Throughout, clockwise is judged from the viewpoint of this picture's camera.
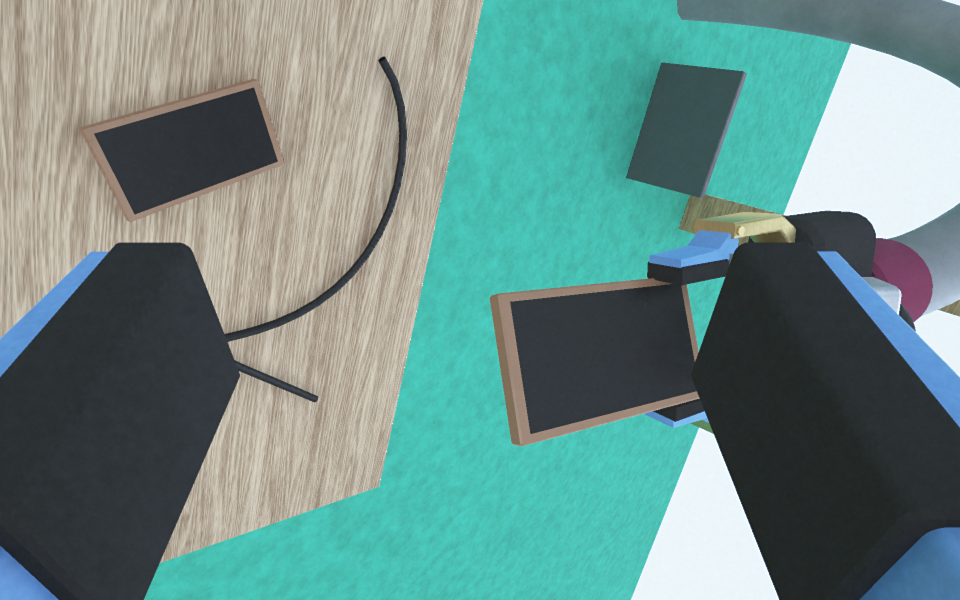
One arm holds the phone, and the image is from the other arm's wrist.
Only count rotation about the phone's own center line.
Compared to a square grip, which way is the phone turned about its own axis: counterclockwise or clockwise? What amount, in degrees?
19° counterclockwise
